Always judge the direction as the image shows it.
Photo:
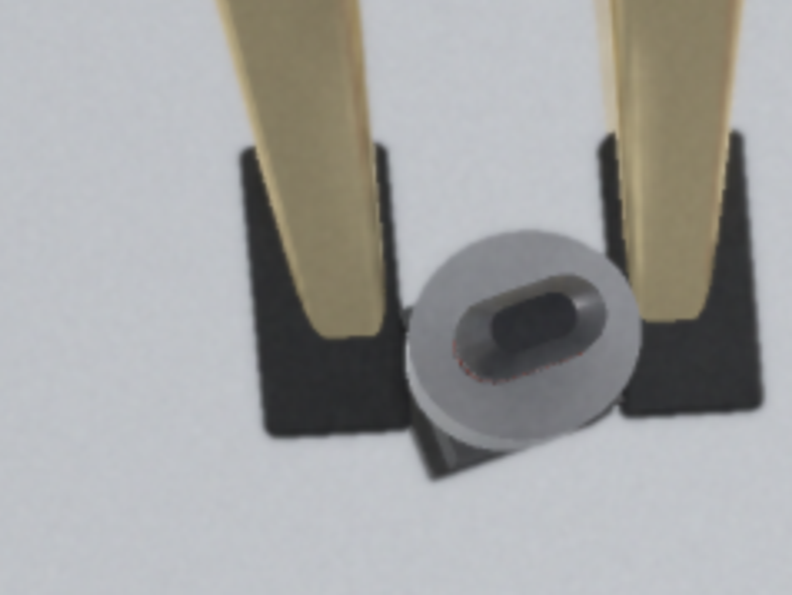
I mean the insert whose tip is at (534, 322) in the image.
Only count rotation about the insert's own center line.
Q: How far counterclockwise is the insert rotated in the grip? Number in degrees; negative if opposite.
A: 17
